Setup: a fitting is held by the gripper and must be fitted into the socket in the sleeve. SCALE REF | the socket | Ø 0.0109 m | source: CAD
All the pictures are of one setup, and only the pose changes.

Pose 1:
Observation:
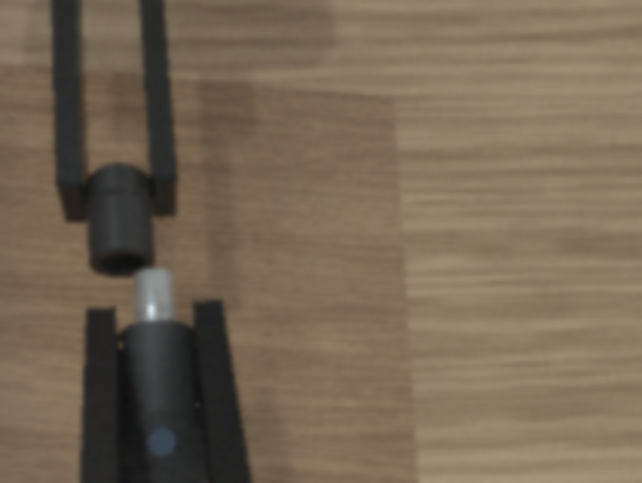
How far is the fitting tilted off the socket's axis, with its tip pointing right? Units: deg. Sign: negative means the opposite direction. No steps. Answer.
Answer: 1
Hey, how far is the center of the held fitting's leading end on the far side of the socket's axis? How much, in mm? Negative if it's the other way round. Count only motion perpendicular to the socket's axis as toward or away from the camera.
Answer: -6
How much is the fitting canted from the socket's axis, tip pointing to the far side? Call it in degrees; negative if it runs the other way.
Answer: -3
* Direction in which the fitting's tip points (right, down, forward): [-0.05, -0.96, 0.28]

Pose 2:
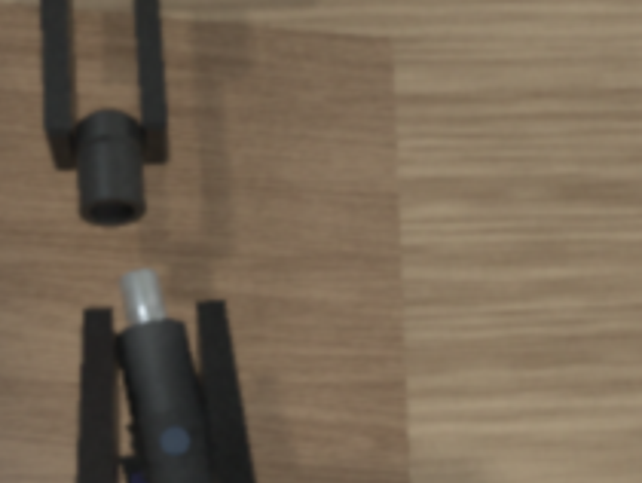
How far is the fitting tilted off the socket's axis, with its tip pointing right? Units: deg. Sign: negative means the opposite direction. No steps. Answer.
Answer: -8
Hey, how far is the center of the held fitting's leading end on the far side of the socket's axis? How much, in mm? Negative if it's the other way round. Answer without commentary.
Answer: -1
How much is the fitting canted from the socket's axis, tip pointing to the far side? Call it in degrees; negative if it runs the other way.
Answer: 1
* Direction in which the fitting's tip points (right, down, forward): [-0.20, -0.94, 0.26]

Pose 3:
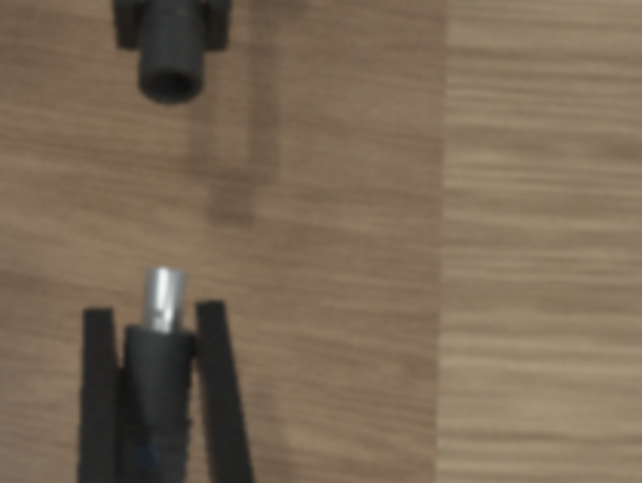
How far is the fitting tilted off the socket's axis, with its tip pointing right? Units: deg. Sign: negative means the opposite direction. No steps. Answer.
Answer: 5
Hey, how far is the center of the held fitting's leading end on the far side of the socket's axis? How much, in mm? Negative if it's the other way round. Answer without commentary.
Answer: -4
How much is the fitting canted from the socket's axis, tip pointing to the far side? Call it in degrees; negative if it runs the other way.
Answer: -24
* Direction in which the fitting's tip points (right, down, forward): [0.10, -0.98, -0.14]

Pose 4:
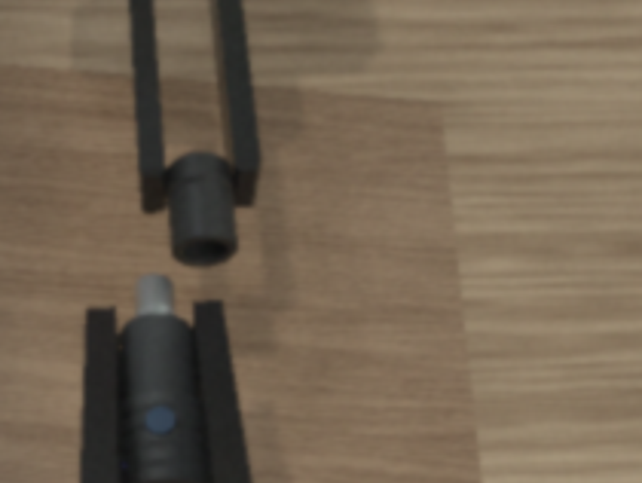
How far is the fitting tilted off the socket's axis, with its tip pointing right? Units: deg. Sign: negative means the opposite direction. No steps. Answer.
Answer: 0
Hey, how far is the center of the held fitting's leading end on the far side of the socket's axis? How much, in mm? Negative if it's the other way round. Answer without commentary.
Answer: 0
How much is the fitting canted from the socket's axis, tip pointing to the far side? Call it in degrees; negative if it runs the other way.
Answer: 11
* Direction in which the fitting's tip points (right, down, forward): [-0.05, -0.85, 0.52]

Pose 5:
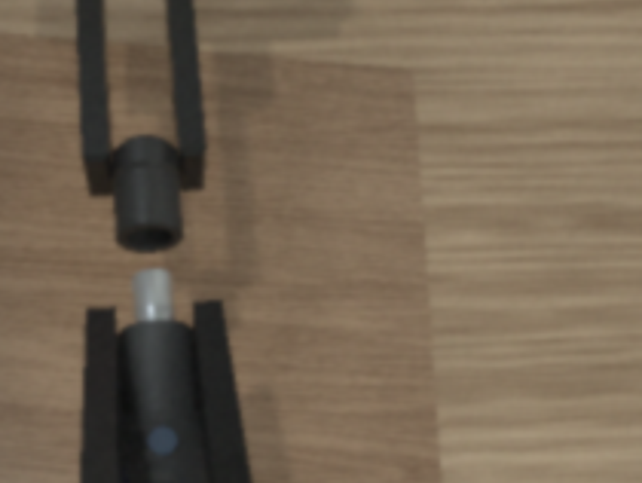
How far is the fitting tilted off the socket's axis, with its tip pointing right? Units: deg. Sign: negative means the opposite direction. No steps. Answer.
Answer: 0
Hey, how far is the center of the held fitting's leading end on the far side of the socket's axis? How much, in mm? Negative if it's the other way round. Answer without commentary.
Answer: 0
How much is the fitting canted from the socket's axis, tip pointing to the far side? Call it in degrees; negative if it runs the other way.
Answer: 0
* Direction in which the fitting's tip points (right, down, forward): [-0.06, -0.95, 0.30]

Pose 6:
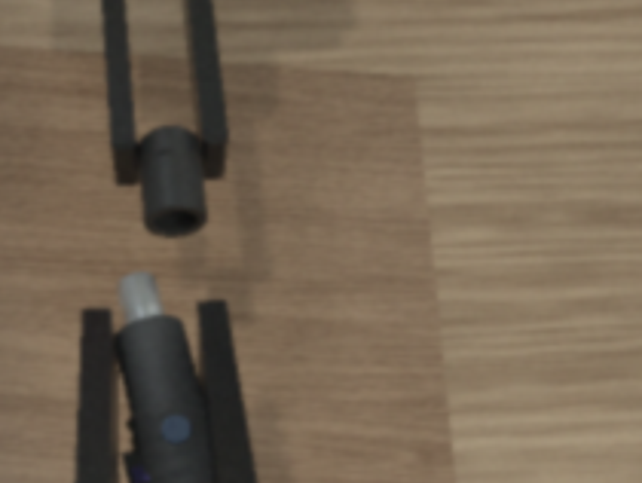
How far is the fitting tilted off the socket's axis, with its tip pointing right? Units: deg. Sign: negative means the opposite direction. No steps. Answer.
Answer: -9
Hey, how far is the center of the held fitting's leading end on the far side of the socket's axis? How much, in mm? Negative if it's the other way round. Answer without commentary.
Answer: -6
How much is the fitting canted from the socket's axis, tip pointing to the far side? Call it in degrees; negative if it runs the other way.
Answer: 5
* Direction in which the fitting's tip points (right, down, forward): [-0.23, -0.89, 0.40]

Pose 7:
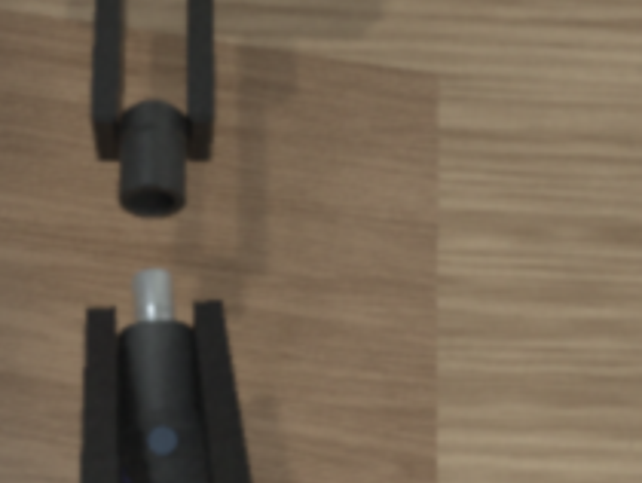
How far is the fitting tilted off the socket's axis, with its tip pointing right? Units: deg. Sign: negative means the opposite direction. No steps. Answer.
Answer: -4
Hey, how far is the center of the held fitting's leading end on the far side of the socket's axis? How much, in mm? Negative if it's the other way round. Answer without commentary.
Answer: 3
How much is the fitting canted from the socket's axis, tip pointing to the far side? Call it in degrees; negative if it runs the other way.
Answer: -1
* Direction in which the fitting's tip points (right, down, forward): [-0.06, -0.95, 0.30]
